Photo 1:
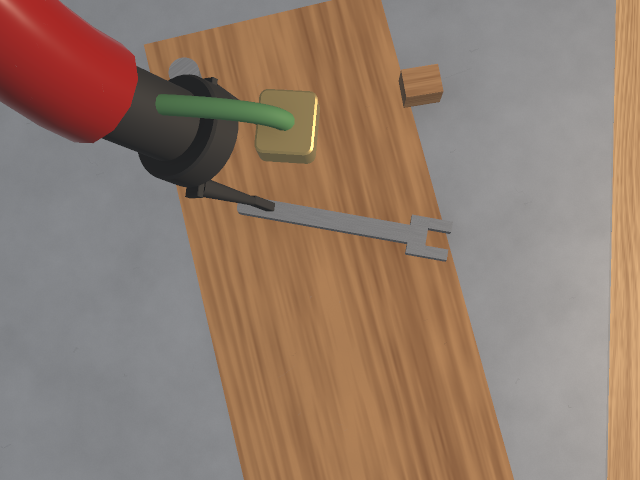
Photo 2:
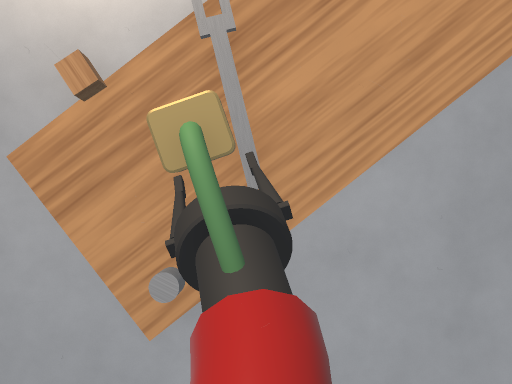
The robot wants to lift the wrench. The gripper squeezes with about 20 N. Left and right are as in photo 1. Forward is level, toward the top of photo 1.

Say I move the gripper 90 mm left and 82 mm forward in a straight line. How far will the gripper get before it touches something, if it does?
About 62 mm
